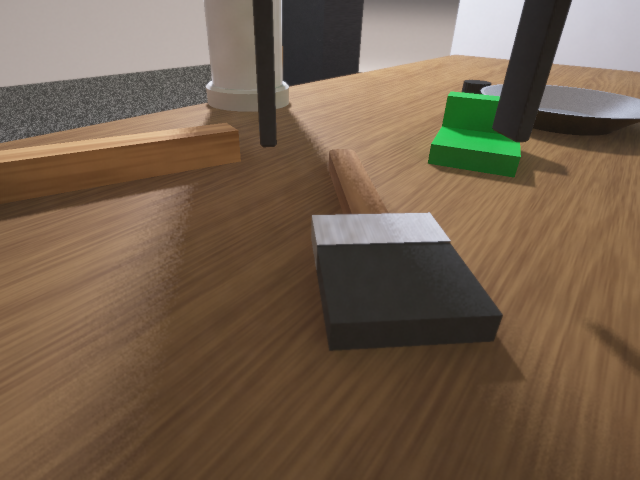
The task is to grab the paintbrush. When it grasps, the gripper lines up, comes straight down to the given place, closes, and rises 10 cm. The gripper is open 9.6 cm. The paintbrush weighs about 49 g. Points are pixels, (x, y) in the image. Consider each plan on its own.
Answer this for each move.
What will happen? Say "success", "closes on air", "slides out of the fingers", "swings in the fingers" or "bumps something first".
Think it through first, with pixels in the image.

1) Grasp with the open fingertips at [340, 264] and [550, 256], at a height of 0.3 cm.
Way in: a finger hits the paintbrush at [338, 245].
Answer: bumps something first

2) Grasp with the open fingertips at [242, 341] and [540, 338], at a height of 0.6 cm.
Way in: clear.
The fingers overlap it by 0.6 cm from their tips.
Width at the pads: 5.6 cm
Once gripped, the pads press on it head-on.
Weight: about 49 g
Center of mass: [372, 232], 6.3 cm horizontally from the middle of where it's gripped
The pads can hold that.
Answer: success

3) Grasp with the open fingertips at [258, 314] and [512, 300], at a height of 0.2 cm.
Way in: clear.
The fingers overlap it by 1.0 cm from their tips.
Width at the pads: 5.6 cm
Once gripped, the pads press on it head-on.
Weight: about 49 g
Center of mass: [372, 232], 4.8 cm horizontally from the middle of where it's gripped
The pads can hold that.
Answer: success

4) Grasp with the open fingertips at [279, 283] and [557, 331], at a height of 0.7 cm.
Way in: clear.
The fingers overlap it by 0.5 cm from their tips.
Width at the pads: 6.3 cm
Once gripped, the pads press on it about 10° from head-on.
Weight: about 49 g
Center of mass: [372, 232], 5.2 cm horizontally from the middle of where it's gripped
The pads can hold that.
Answer: success

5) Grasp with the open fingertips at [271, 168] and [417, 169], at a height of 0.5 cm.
Way in: clear.
The fingers overlap it by 0.7 cm from their tips.
Width at the pads: 1.8 cm
Once gripped, the pads press on it head-on.
Weight: about 49 g
Center of mass: [372, 232], 8.5 cm horizontally from the middle of where it's gripped
The pads can hold that.
Answer: success
